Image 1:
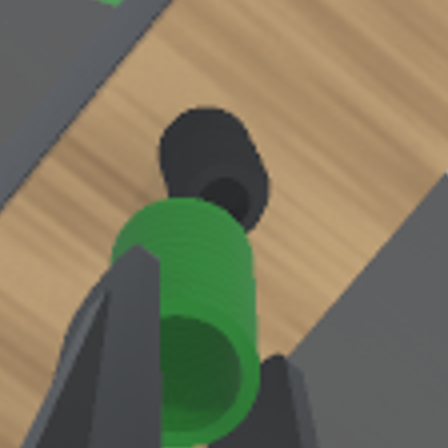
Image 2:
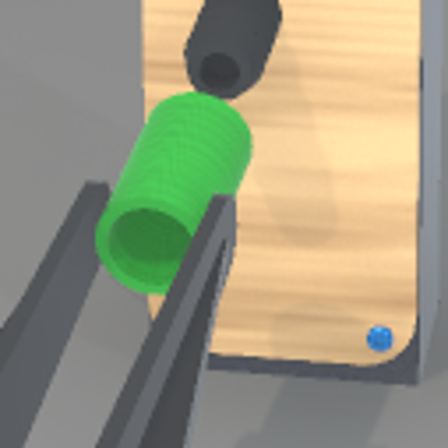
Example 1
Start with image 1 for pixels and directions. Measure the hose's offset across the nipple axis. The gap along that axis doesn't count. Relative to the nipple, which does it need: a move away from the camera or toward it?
toward

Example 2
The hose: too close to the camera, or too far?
Too far

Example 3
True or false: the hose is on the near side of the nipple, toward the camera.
False

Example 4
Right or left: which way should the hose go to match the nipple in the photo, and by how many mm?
Right, 7 mm

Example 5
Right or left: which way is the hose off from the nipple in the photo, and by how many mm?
Left, 7 mm

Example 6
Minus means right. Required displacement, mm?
-7 mm

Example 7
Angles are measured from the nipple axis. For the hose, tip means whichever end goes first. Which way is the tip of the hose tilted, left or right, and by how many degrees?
Right, 7 degrees

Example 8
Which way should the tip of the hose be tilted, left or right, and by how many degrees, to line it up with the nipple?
Left, 7 degrees
